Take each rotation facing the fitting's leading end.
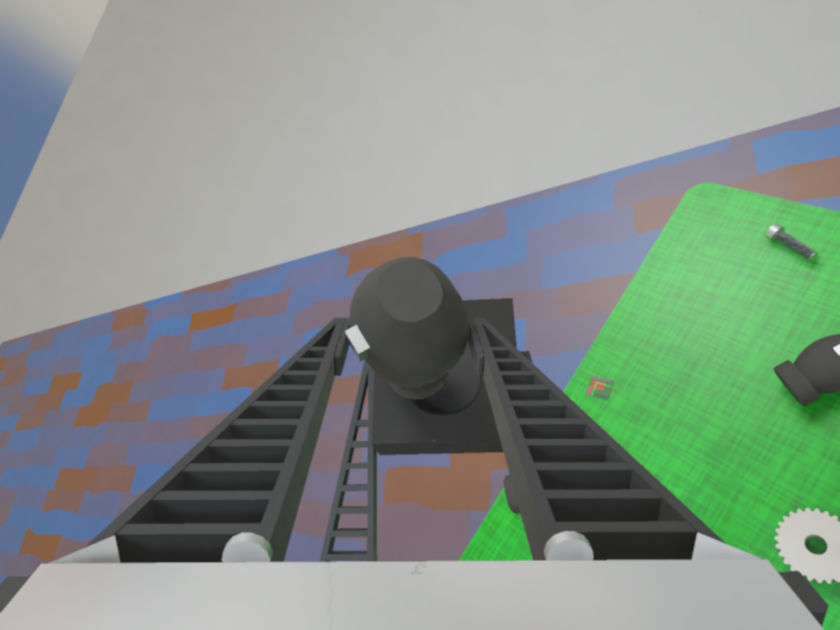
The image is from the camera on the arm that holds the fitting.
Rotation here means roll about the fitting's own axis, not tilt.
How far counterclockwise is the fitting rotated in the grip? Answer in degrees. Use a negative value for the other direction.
-31
